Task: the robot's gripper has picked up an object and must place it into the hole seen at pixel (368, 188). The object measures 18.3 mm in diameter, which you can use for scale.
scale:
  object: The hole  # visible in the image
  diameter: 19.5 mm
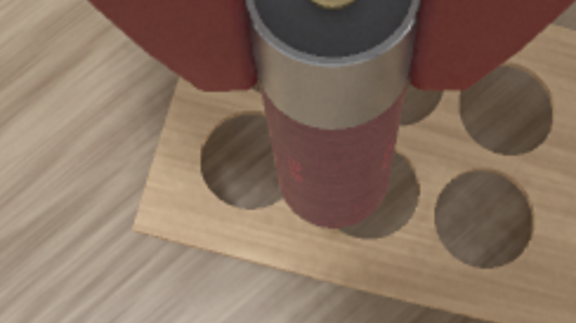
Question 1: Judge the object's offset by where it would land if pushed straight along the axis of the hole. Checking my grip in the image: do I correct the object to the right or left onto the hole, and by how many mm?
Right, 7.5 mm

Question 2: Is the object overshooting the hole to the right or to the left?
left

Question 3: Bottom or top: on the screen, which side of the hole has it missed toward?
bottom

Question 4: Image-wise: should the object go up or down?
Up

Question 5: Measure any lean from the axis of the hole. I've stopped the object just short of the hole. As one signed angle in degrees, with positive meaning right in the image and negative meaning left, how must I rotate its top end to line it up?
3°

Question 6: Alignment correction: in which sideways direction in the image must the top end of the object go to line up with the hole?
Right

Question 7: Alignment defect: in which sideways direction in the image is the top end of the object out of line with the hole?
Left

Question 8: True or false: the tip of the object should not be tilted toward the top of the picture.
False

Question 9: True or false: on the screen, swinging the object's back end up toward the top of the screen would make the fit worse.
True

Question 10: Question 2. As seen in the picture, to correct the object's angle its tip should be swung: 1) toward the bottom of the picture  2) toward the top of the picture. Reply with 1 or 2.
2
